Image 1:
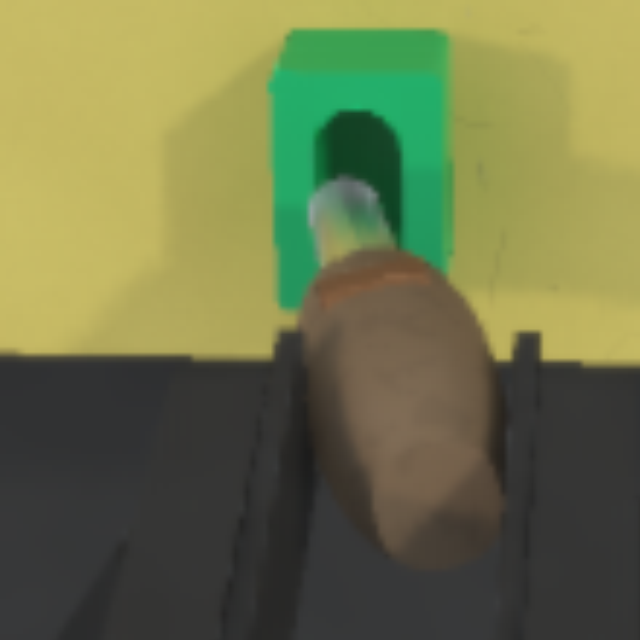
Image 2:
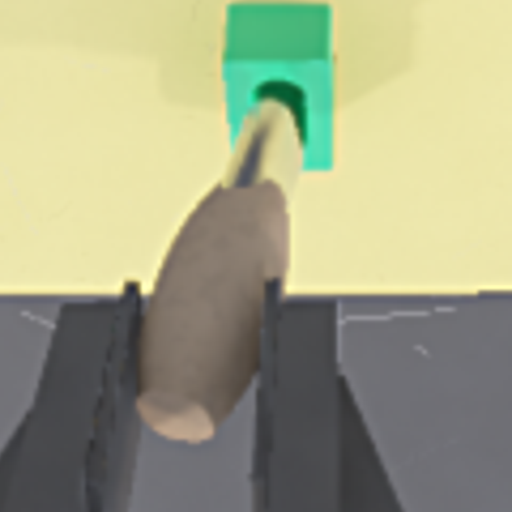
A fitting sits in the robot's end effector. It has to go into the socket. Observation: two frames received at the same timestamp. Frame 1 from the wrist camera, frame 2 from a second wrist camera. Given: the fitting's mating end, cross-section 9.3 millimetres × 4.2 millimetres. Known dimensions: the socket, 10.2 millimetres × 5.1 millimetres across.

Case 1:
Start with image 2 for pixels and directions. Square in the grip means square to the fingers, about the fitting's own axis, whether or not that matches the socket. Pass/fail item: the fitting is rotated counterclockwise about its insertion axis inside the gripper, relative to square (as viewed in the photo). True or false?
True

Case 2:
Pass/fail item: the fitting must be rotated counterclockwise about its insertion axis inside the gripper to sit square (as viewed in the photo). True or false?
False

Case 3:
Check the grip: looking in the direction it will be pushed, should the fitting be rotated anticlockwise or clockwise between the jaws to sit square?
It should be rotated clockwise between the jaws.

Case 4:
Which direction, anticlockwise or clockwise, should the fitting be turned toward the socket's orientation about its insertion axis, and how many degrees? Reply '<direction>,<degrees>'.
clockwise,11

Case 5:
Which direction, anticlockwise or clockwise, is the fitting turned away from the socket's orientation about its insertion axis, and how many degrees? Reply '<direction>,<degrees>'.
anticlockwise,11

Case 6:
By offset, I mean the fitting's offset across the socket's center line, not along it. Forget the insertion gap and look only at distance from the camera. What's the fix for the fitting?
Move it away from the camera.

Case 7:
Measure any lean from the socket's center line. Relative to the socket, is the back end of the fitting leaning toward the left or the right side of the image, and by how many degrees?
Toward the left side, 13 degrees
